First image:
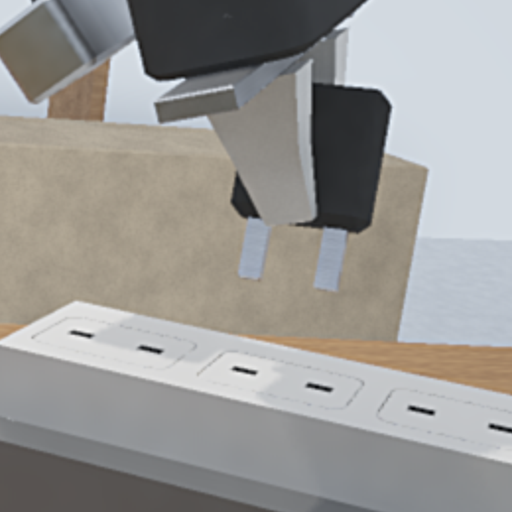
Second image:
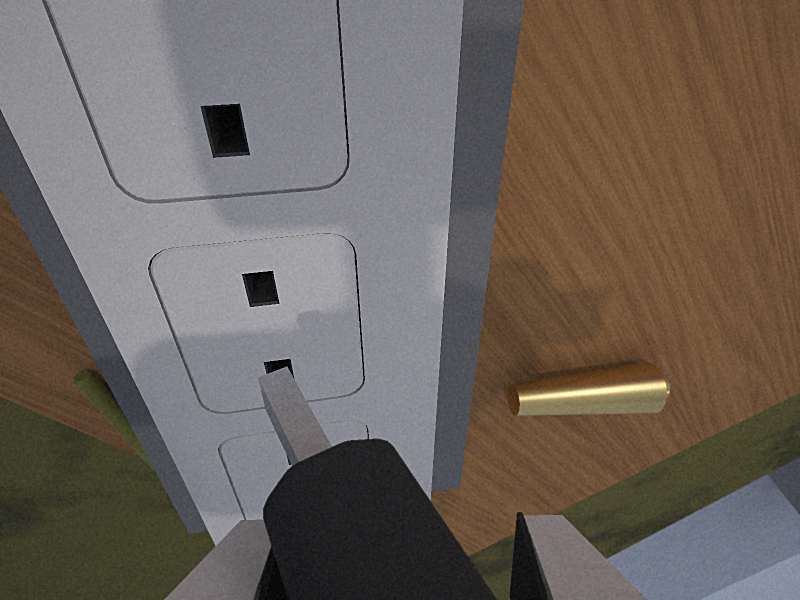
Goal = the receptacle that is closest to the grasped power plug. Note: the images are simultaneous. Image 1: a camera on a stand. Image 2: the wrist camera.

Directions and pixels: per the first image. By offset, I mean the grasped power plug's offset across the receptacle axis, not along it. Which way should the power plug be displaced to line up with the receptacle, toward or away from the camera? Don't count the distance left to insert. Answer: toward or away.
toward
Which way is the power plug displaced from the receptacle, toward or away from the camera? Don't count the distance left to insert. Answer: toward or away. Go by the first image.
away
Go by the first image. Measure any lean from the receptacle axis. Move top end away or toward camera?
toward
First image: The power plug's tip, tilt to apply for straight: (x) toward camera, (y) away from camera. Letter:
y
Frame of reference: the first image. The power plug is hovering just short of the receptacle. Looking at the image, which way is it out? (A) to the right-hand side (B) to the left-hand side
B
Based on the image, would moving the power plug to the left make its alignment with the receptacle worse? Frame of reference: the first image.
Yes
